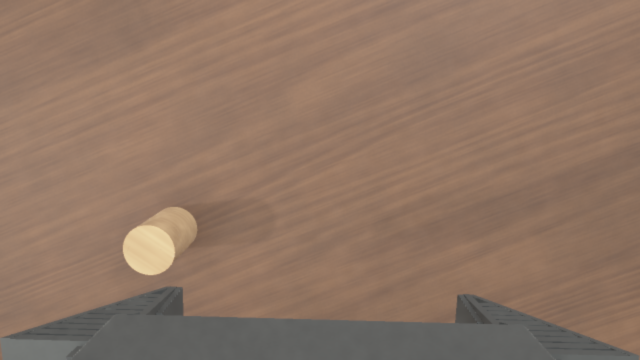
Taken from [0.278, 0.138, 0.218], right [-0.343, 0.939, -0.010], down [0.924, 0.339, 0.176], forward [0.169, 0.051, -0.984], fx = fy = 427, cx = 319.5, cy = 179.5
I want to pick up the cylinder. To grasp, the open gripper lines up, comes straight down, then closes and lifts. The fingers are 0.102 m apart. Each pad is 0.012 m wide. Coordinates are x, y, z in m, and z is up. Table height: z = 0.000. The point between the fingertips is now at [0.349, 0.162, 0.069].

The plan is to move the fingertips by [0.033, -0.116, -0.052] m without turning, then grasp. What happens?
A finger hits the cylinder on the way in.

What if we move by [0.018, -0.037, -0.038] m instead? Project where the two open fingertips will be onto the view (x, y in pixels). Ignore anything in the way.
[123, 272] and [342, 278]

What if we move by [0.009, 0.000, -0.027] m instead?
[197, 292] and [428, 298]
